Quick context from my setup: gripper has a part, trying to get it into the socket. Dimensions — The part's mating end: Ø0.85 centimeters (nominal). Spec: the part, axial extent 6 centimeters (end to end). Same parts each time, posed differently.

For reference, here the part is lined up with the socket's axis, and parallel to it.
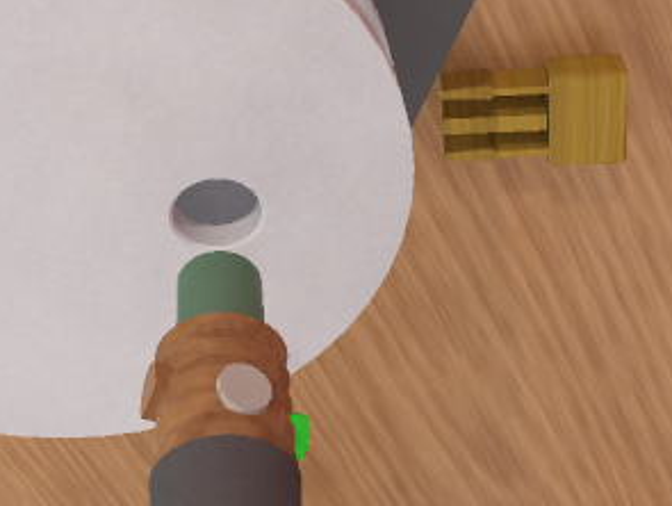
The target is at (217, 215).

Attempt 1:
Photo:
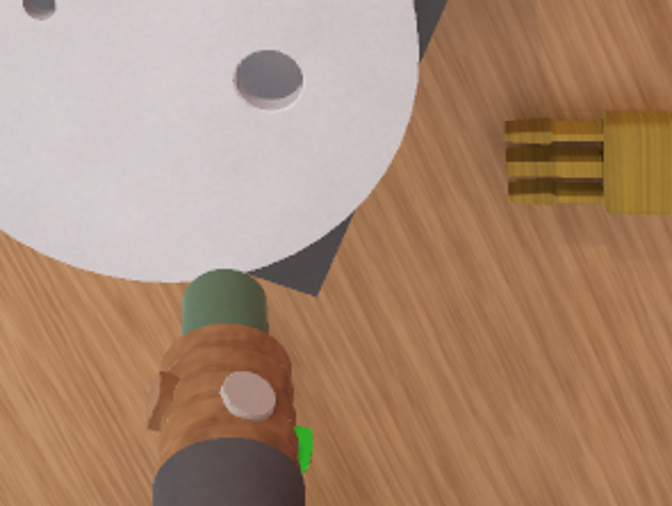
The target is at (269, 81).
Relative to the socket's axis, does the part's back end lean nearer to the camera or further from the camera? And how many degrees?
further, 3 degrees

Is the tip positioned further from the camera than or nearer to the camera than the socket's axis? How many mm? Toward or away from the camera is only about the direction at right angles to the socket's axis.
nearer, 1 mm

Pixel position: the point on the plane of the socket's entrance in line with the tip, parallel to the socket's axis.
(261, 74)

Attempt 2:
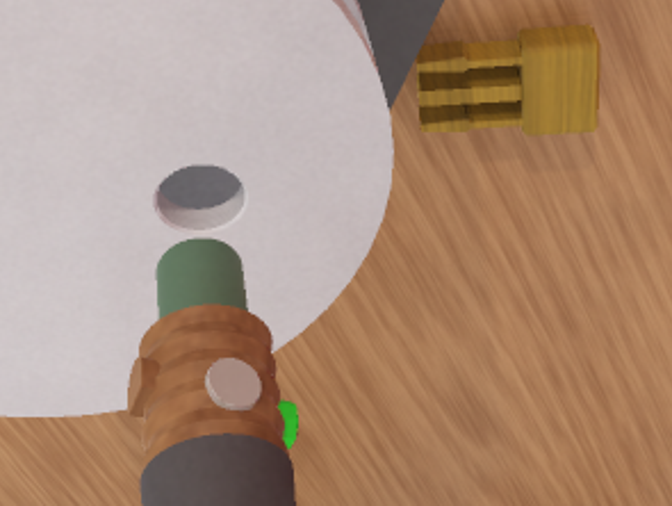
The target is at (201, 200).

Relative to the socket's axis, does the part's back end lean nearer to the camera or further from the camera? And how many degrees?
further, 2 degrees

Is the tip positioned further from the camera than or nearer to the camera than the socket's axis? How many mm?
nearer, 3 mm

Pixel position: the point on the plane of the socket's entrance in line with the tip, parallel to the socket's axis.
(195, 182)

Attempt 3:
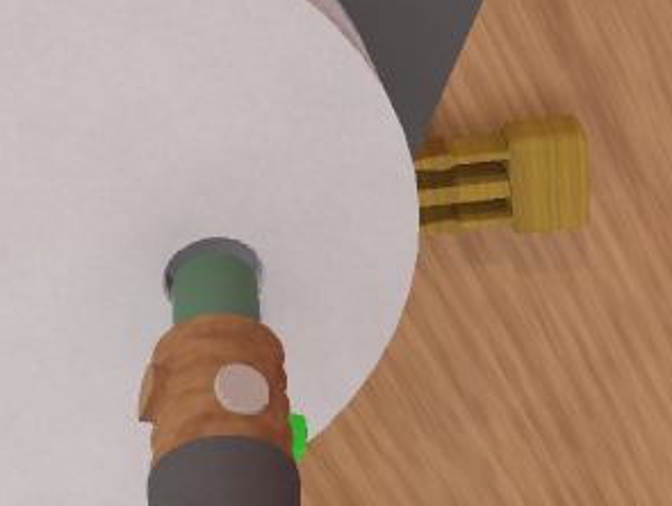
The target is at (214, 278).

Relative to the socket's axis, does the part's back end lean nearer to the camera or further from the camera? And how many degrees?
further, 4 degrees

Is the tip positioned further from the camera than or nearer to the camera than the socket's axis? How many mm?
0 mm

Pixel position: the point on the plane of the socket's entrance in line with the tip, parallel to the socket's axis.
(214, 278)

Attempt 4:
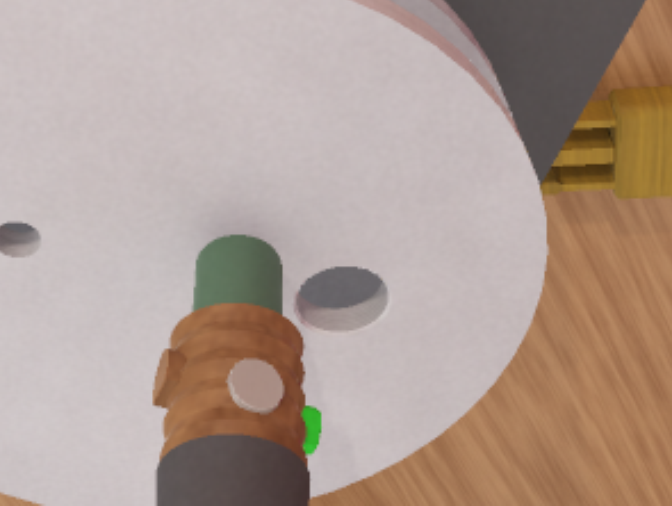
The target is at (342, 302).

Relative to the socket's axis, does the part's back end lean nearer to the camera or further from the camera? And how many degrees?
further, 4 degrees

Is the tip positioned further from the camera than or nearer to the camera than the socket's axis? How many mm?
nearer, 9 mm

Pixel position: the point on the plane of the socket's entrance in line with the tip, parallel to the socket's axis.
(238, 245)

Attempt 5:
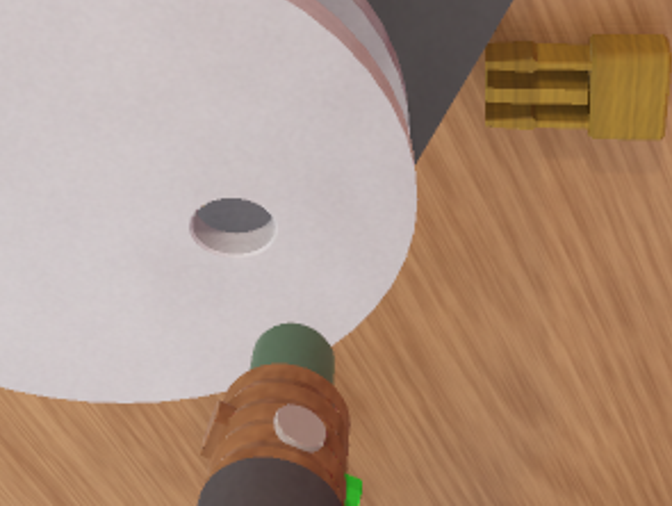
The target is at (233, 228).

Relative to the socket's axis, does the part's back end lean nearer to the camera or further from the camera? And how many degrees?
nearer, 19 degrees

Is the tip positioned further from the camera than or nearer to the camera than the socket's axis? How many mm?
nearer, 1 mm

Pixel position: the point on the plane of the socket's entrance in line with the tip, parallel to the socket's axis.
(294, 228)

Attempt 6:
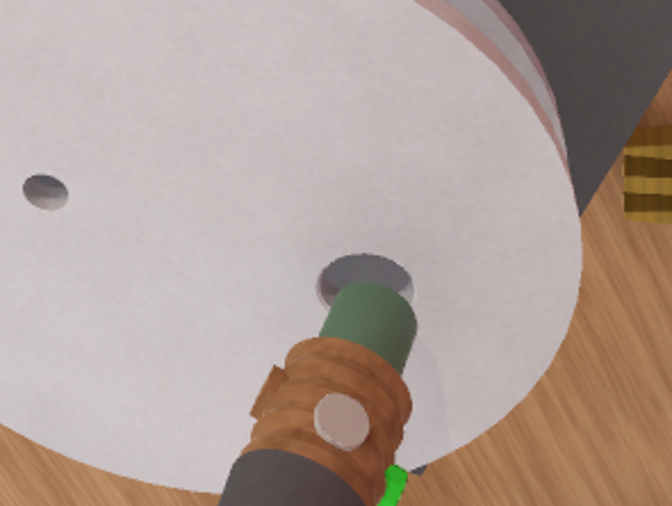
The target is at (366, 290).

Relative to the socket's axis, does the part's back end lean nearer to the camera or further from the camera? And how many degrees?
nearer, 1 degree

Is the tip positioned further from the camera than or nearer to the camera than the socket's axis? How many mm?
nearer, 1 mm

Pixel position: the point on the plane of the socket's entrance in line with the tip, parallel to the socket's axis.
(377, 283)

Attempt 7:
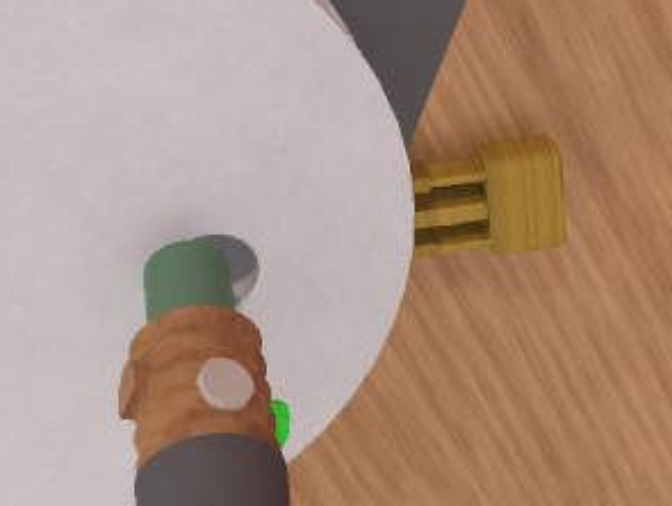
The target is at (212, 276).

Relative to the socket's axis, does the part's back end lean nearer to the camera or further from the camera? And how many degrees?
further, 11 degrees

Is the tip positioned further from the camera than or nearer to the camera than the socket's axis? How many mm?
nearer, 2 mm

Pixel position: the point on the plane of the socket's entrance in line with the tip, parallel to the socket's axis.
(184, 263)
